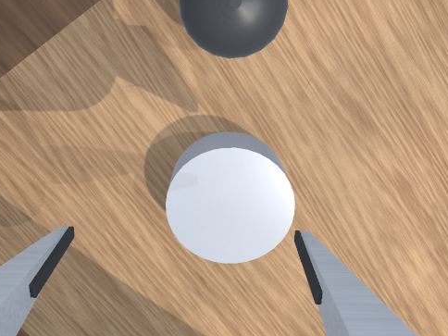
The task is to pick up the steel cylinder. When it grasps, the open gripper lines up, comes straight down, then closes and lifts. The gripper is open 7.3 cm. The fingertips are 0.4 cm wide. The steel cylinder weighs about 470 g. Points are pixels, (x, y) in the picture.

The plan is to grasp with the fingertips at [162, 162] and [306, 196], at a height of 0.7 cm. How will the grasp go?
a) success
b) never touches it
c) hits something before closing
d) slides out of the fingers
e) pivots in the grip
a
